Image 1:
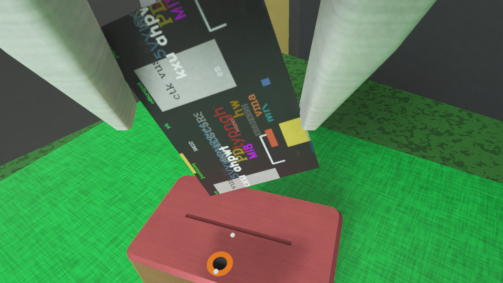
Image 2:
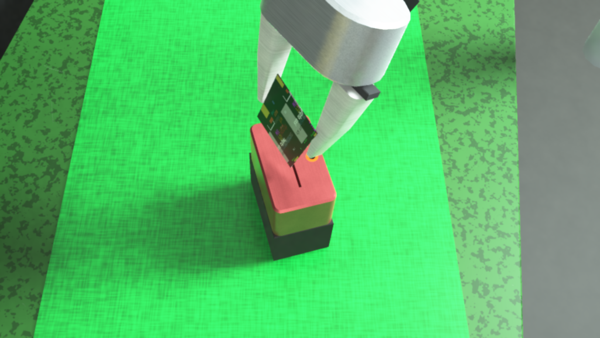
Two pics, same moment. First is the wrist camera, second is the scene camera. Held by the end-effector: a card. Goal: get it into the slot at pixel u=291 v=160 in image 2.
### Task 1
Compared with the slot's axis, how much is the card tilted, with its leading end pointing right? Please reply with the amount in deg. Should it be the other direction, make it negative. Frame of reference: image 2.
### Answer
-12
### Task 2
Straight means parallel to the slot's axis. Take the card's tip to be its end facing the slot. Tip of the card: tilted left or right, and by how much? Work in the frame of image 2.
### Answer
Left by 12°
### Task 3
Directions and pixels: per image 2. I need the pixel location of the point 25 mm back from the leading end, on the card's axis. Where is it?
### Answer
[279, 132]
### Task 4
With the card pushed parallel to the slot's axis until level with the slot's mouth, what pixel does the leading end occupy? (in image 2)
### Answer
[273, 154]
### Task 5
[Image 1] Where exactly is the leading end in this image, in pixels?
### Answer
[262, 182]
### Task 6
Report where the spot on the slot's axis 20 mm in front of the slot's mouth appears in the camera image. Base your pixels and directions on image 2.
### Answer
[292, 148]
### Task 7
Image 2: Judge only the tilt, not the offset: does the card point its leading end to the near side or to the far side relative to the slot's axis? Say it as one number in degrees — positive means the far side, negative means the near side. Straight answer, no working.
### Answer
13
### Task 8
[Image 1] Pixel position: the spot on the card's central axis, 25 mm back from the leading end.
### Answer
[242, 144]
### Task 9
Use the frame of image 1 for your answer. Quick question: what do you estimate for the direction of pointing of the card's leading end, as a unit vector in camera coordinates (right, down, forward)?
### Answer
[0.36, 0.71, 0.61]
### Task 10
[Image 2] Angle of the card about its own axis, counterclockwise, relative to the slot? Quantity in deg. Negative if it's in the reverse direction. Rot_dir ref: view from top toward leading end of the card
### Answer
20
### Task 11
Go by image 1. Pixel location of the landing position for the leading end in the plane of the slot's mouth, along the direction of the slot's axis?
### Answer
[264, 211]
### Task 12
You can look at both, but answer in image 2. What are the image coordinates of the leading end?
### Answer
[273, 141]
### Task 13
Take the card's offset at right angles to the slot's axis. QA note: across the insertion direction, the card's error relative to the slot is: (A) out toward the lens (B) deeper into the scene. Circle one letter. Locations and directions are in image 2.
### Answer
B
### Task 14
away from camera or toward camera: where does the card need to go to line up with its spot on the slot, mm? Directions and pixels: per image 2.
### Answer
toward camera, 5.7 mm
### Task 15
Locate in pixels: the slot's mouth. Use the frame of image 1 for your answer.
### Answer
[235, 228]
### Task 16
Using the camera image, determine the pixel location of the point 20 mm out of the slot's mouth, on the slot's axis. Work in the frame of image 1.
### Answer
[231, 201]
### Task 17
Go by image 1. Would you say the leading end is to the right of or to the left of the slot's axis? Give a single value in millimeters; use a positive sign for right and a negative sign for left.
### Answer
15.2
